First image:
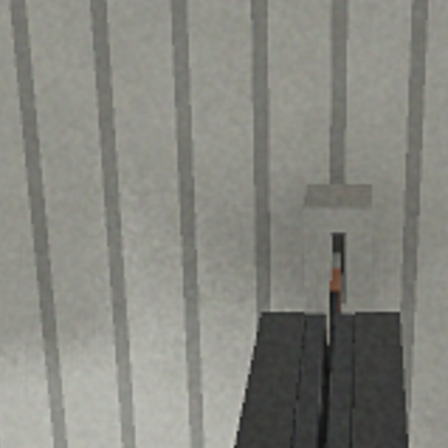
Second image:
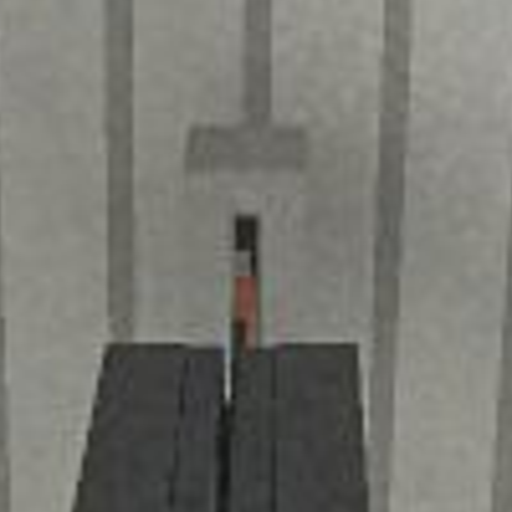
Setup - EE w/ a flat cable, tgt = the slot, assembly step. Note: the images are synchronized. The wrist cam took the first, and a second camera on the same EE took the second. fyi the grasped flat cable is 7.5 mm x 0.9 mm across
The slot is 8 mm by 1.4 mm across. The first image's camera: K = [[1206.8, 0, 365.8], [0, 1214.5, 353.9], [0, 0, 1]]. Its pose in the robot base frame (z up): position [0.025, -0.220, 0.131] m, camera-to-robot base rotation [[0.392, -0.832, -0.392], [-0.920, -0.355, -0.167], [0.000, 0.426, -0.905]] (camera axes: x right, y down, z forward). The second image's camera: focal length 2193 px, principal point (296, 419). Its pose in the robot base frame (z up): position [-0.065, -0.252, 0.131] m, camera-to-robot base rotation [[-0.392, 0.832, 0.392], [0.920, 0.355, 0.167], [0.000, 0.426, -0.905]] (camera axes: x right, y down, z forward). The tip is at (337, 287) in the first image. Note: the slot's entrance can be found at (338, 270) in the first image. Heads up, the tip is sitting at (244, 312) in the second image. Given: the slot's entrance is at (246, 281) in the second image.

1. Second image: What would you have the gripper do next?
It's lined up and straight, so guide it straight in.

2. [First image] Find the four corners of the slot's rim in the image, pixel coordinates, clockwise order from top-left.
(331, 235), (344, 235), (345, 304), (332, 304)

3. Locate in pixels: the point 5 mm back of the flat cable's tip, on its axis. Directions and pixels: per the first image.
(336, 306)

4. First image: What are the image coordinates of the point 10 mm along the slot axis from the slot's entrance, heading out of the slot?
(336, 306)

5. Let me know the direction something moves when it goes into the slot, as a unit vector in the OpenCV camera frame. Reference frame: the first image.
[0.00, -0.43, 0.90]

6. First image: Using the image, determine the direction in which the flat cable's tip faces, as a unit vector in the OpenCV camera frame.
[0.00, -0.43, 0.90]

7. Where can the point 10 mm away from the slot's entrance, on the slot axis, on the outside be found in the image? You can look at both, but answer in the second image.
(242, 348)

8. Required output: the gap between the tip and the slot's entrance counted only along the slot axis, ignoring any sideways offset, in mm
4.8

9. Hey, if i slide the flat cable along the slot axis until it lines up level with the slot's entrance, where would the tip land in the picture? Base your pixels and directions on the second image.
(246, 281)

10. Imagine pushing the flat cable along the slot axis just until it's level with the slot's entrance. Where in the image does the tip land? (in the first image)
(338, 270)

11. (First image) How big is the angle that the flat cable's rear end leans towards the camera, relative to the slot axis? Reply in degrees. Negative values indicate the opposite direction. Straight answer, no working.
0
